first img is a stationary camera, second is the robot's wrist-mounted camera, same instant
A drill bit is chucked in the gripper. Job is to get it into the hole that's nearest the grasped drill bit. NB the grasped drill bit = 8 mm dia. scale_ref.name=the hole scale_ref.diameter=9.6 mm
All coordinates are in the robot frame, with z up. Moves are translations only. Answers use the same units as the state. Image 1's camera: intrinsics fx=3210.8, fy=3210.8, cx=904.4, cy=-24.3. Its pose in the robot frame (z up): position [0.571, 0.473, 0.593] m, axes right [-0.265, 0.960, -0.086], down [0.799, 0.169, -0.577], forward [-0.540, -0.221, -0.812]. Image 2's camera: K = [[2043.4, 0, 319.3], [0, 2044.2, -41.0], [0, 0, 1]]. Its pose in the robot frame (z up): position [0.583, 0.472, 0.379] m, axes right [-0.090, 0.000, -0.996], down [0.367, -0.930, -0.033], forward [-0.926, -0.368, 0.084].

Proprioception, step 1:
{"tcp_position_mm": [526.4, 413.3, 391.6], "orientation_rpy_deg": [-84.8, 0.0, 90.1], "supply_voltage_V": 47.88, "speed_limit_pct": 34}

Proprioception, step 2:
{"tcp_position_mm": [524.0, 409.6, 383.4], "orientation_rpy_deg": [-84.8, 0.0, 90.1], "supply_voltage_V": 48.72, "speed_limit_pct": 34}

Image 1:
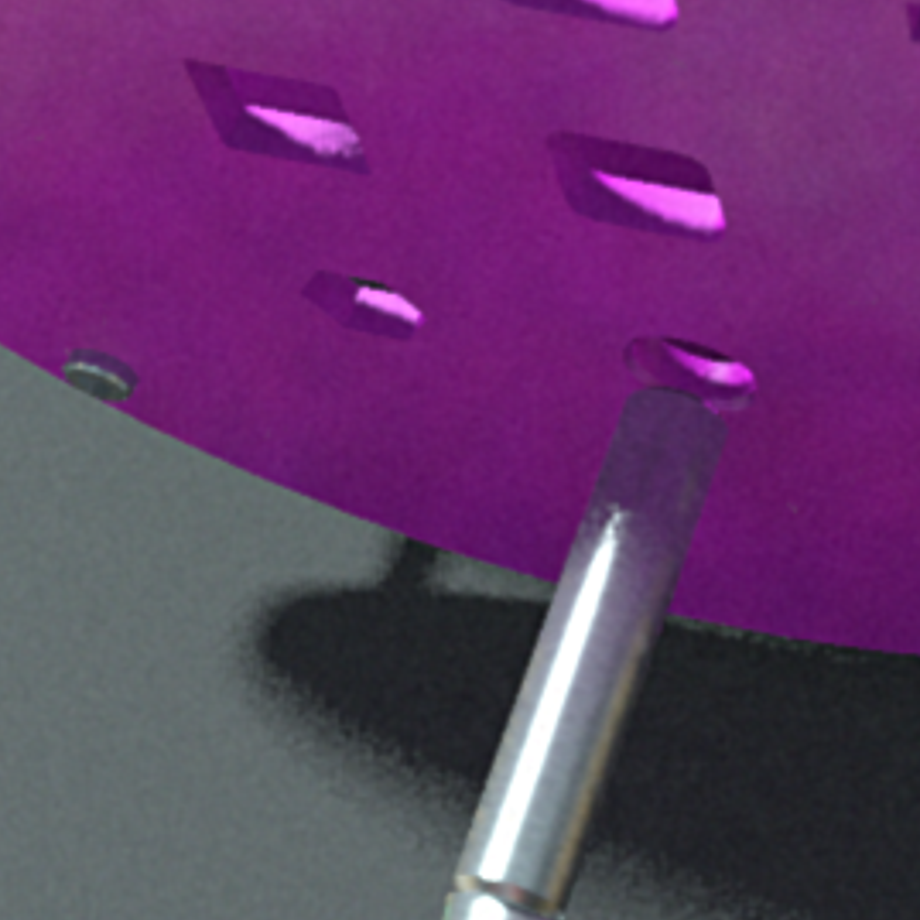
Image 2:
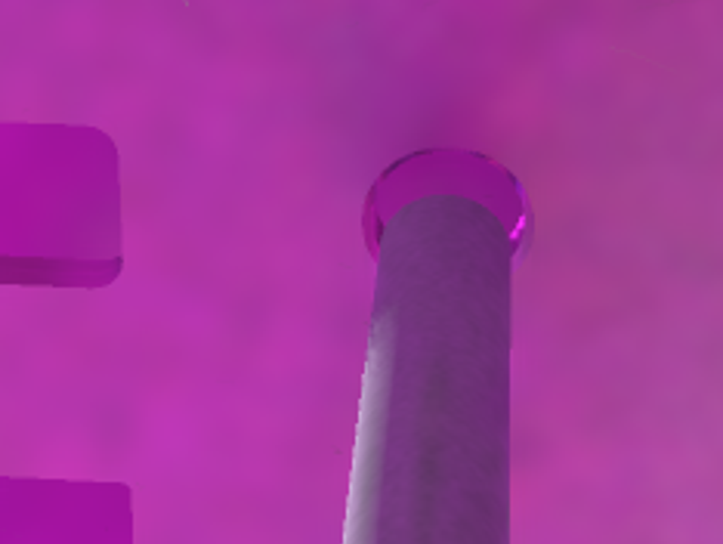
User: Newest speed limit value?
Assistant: 34%
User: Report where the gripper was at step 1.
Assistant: [526.4, 413.3, 391.6]
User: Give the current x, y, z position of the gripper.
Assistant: [524.0, 409.6, 383.4]
